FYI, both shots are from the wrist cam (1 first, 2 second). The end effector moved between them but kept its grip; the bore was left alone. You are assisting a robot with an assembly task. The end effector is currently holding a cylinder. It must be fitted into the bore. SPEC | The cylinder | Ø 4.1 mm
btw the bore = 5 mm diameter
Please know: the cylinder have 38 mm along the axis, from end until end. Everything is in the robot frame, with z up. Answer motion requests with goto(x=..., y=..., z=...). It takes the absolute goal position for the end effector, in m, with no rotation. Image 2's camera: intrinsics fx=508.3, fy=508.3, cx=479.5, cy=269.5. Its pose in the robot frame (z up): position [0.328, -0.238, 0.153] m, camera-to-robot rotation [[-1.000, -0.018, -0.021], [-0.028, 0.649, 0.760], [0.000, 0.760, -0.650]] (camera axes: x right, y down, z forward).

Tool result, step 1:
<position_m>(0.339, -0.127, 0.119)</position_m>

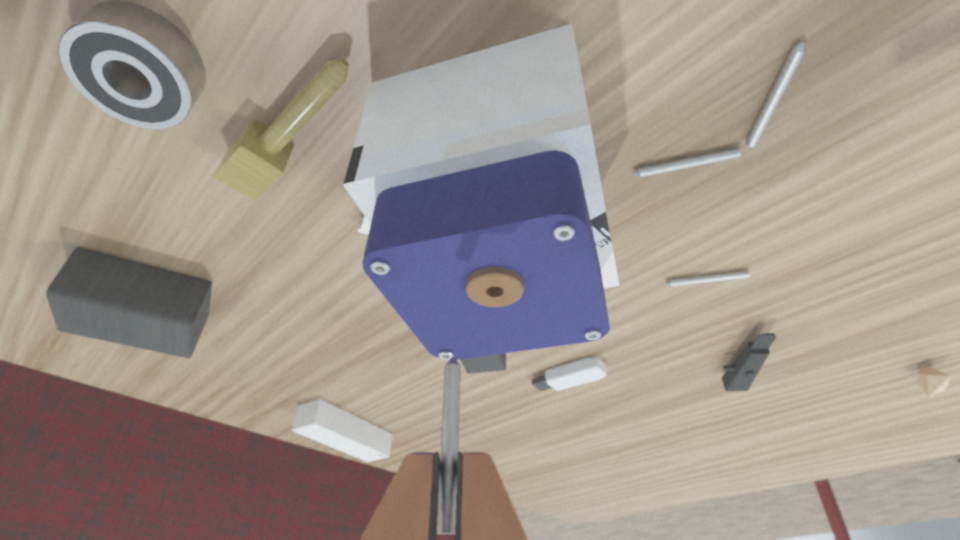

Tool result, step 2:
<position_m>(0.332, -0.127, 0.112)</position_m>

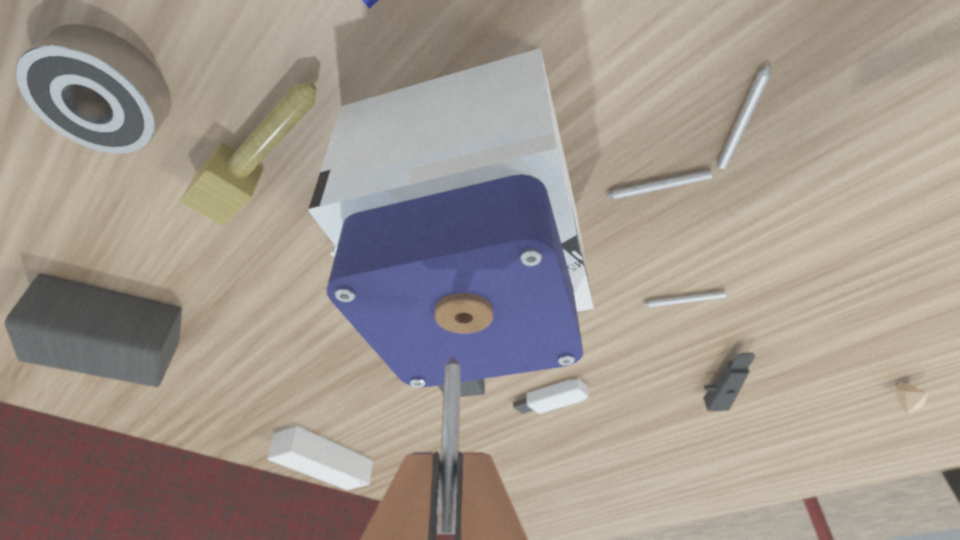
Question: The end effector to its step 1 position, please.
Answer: goto(x=0.339, y=-0.127, z=0.119)
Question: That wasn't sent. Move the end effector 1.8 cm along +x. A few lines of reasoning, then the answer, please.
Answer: Now at (0.332, -0.127, 0.112)
Move by (0.018, 0.000, 0.000)
x: 0.332 + 0.018 = 0.350
y: -0.127 + 0.000 = -0.127
z: 0.112 + 0.000 = 0.112
Answer: goto(x=0.350, y=-0.127, z=0.112)
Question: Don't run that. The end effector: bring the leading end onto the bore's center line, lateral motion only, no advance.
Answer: goto(x=0.330, y=-0.126, z=0.112)
